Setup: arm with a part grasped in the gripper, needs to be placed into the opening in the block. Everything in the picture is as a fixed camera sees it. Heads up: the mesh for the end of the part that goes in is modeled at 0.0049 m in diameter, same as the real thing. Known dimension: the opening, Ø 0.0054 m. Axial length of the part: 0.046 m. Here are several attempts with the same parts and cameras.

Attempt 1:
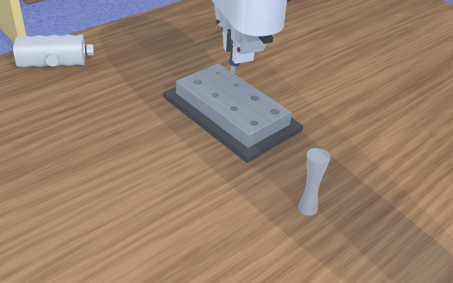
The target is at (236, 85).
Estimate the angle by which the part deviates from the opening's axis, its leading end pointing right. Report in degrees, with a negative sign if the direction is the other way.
-7
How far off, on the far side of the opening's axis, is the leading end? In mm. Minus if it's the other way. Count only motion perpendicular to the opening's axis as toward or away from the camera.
5.9

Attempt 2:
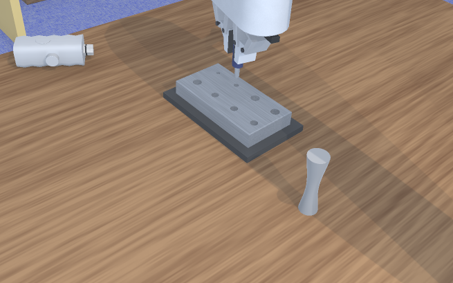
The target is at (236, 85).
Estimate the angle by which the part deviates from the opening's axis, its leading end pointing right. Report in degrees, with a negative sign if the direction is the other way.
0
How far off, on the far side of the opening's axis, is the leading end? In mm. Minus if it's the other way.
-2.6

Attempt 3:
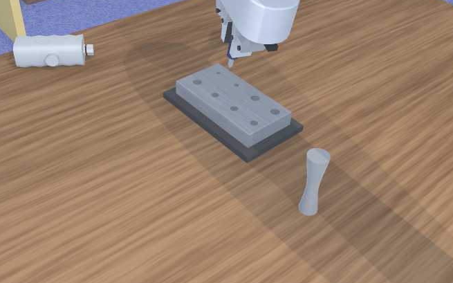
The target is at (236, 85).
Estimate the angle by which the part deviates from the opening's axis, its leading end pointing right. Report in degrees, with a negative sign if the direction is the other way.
-7
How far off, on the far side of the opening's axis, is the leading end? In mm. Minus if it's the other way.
-3.3

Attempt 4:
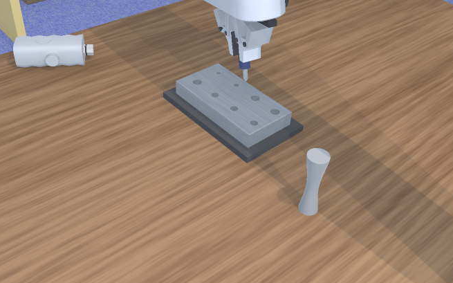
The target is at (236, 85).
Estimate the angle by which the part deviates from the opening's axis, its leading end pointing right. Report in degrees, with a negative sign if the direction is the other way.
9
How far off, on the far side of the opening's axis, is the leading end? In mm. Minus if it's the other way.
-3.3

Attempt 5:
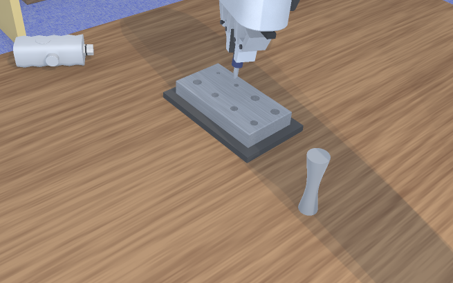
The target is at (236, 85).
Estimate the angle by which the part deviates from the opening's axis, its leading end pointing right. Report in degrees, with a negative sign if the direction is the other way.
-5
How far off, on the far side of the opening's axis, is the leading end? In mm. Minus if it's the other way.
-2.6

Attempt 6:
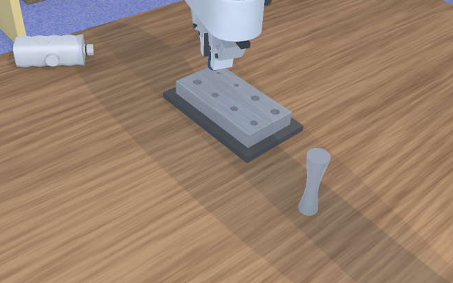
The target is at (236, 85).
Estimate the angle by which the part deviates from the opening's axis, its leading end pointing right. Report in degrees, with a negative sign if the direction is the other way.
-3
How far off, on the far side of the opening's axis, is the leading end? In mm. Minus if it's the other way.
-3.2

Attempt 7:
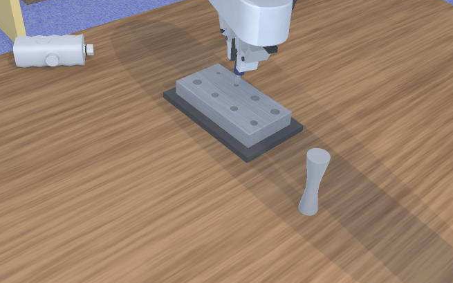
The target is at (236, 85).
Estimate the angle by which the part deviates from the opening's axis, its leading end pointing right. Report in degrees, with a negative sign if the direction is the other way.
-5
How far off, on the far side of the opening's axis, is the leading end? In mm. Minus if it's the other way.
1.8

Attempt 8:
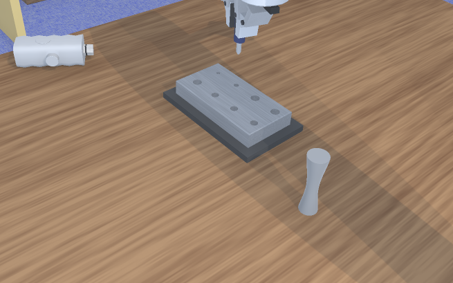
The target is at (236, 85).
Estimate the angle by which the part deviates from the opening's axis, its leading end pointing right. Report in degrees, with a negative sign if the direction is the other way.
0
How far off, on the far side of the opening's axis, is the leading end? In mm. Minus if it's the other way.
0.0
